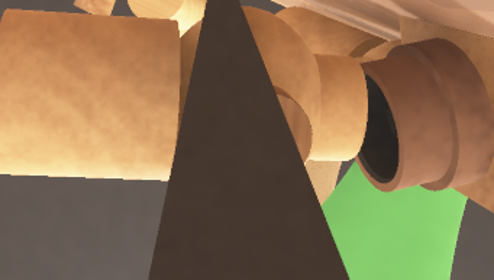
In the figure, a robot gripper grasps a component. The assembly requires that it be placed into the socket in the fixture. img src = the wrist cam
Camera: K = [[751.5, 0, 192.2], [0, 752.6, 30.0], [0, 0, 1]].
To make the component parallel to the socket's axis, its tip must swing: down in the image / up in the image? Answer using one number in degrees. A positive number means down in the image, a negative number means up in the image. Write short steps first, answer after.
Tip at (350,108)
50 mm back along its center line: (92,95)
If it were straight, that would be at (97,163)
The difference has a component of 68.4 px up in the image
At about 5.45 px/mm, that's 68.4 / 5.45 = 12.6 mm
Its back end leans asin(12.6 / 50) = 15° that way, so its tip points down in the image
=> -15

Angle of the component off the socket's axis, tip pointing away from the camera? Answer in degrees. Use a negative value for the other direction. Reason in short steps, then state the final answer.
If it were straight, the component would be seen about 67° from end-on
It's seen about 71° from end-on
Its back end leans 71 - 67 = 4° farther from the camera, so its tip points closer to the camera
=> -4
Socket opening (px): (370,127)
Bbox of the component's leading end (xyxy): [335, 58, 367, 158]
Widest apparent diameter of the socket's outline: 106 px
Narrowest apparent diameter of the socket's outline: 43 px
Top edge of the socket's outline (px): (357,76)
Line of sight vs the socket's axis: 66°
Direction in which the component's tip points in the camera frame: [0.99, 0.06, 0.11]
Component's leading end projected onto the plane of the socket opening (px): (368,104)
